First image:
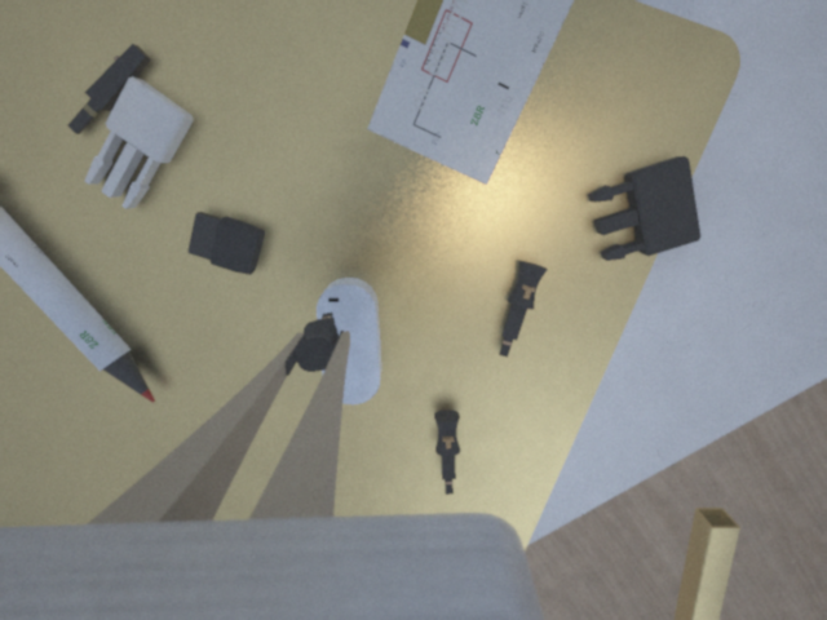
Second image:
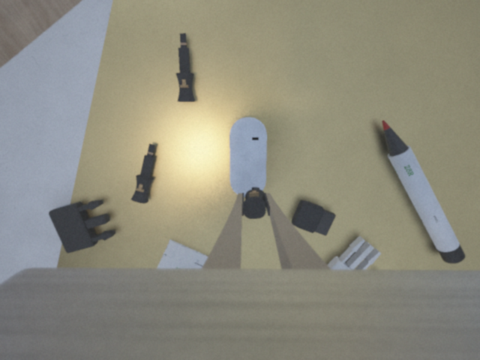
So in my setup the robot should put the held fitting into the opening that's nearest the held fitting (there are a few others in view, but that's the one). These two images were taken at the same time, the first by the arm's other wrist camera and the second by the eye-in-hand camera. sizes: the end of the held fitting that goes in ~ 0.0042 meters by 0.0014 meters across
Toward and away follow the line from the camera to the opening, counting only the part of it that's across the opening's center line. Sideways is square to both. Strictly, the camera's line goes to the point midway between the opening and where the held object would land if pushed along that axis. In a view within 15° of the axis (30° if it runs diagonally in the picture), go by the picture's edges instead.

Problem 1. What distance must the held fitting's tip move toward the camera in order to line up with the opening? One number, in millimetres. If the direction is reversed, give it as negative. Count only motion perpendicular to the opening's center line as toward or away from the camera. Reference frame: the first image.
2.8
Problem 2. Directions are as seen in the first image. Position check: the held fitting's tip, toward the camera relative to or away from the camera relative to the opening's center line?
away
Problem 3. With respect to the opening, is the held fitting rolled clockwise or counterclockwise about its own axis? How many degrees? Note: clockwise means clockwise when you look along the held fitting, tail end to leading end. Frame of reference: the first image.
Can't tell exactly from this view: probably between 22.0° clockwise and 11.0° counterclockwise. A closer look or another angle would help.
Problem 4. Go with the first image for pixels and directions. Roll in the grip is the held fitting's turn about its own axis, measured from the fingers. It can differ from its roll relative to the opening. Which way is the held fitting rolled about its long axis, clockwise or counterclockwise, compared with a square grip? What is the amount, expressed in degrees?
Can't tell exactly from this view: probably between 15.0° clockwise and 18.0° counterclockwise. A closer look or another angle would help.
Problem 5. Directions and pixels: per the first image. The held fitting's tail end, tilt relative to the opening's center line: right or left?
right
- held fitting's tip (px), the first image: [328, 314]
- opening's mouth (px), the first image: [333, 300]
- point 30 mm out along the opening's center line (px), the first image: [321, 321]
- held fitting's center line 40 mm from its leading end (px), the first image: [316, 349]
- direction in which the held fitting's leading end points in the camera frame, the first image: [-0.07, -0.29, 0.95]
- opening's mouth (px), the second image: [254, 188]
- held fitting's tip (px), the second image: [256, 188]
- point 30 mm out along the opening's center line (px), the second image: [256, 200]
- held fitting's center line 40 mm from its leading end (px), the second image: [254, 206]
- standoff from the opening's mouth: 11.4 mm
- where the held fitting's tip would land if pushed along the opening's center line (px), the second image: [255, 184]
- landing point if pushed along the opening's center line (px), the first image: [332, 306]
